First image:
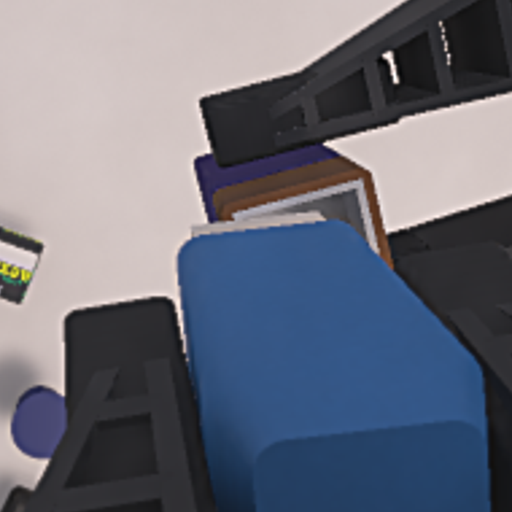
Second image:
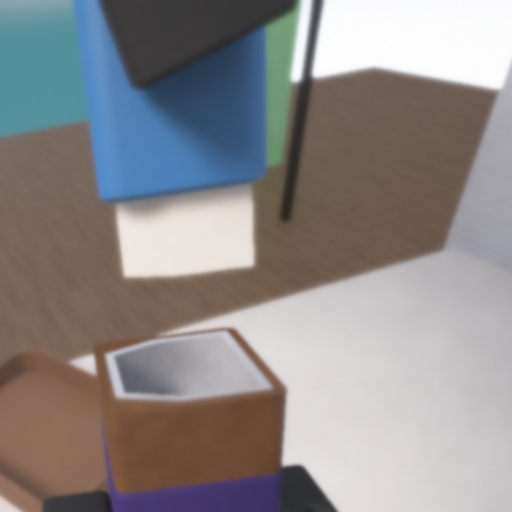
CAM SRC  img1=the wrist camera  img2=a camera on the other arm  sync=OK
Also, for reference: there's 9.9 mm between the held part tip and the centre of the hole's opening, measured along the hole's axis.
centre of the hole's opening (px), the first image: [312, 257]
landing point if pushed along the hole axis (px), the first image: [246, 254]
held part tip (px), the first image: [259, 277]
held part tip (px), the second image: [182, 259]
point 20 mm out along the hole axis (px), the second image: [172, 178]
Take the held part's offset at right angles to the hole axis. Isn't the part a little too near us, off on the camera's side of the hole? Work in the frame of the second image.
No
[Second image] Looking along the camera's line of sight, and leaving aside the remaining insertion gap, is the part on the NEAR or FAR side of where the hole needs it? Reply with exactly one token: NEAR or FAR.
FAR
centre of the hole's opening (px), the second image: [178, 365]
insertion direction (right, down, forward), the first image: [-0.04, -0.15, 0.99]
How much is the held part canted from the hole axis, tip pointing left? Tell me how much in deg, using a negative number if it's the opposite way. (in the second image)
-3
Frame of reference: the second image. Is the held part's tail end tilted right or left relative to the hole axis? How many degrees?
3° left
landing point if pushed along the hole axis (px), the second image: [185, 337]
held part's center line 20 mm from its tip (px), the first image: [292, 348]
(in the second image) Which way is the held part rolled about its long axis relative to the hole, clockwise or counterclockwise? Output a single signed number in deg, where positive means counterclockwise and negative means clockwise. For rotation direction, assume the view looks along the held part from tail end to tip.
-8
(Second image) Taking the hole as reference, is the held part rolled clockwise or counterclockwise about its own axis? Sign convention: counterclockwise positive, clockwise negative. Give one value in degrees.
-8
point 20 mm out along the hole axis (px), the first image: [355, 308]
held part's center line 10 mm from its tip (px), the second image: [176, 168]
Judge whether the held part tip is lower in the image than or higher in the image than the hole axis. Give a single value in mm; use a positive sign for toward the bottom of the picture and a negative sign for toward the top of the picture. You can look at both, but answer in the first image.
0
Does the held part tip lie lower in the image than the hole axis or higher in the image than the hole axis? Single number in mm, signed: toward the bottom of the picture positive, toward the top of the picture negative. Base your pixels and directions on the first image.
0
